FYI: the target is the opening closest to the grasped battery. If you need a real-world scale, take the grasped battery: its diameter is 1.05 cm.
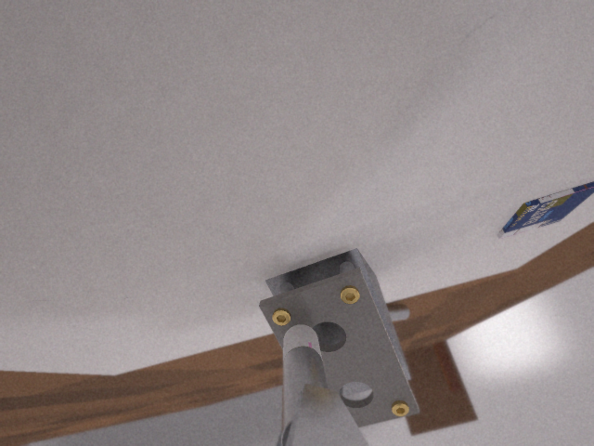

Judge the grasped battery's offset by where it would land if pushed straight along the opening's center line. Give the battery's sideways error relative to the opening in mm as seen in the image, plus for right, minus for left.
-8 mm
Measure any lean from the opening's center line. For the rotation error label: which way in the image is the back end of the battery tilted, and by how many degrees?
Right, 5°
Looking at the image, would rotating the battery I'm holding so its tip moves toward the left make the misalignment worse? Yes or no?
Yes
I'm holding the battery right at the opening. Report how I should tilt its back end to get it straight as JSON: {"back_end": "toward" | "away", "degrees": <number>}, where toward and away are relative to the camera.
{"back_end": "away", "degrees": 17}
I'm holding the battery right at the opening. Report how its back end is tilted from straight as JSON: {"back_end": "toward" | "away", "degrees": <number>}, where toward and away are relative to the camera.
{"back_end": "toward", "degrees": 17}
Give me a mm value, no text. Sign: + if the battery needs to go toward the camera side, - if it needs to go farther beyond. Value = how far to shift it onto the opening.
-2
